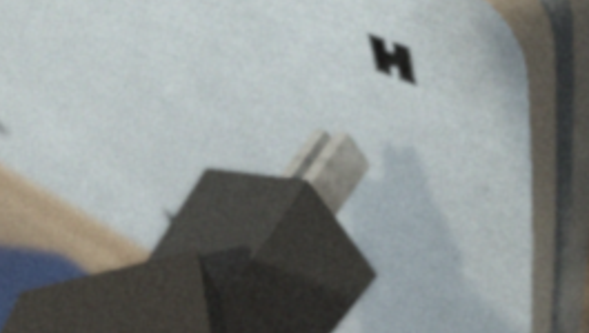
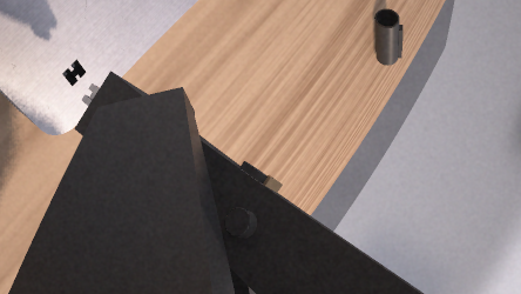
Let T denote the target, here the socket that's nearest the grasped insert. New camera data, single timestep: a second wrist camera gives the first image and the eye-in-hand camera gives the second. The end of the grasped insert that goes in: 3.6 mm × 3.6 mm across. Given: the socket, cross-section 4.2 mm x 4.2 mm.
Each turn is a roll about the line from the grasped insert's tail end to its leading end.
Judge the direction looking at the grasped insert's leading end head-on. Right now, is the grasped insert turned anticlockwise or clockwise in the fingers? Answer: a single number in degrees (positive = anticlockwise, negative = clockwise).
-18
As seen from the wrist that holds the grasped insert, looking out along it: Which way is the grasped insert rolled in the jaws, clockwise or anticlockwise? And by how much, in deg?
18 deg anticlockwise
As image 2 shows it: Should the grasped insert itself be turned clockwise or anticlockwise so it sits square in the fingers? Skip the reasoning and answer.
Clockwise
